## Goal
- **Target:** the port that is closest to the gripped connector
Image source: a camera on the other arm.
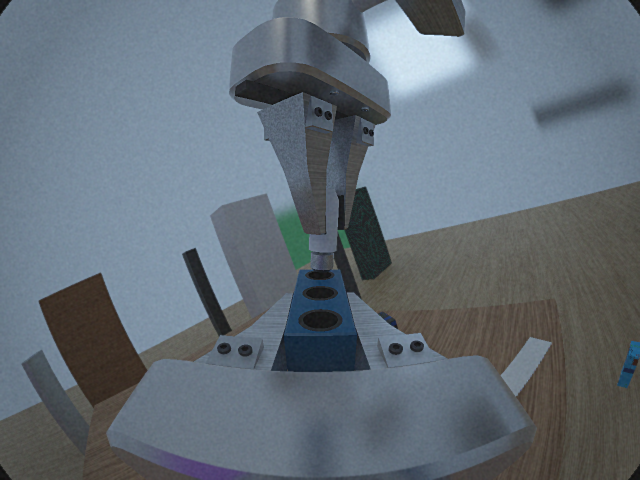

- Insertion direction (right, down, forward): [0.01, 0.98, 0.20]
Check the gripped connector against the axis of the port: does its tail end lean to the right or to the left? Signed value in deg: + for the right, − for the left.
3
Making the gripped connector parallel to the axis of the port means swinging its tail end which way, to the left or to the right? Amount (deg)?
3 degrees left
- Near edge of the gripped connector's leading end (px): (321, 272)
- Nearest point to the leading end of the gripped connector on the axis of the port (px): (319, 269)
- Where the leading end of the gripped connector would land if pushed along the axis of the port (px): (321, 275)
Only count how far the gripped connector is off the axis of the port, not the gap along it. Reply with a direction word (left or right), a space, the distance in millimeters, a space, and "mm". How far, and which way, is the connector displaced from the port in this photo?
right 1.2 mm
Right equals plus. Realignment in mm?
-1.2 mm
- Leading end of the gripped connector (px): (321, 270)
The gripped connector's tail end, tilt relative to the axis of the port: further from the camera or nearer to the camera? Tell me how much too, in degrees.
3 degrees further
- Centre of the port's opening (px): (319, 274)
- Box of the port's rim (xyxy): [308, 271, 331, 279]
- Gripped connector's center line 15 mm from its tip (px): (322, 248)
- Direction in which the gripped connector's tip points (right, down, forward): [-0.04, 0.99, 0.15]
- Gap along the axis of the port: 3.6 mm
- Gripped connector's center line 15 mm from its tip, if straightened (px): (321, 248)
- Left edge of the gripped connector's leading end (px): (313, 270)
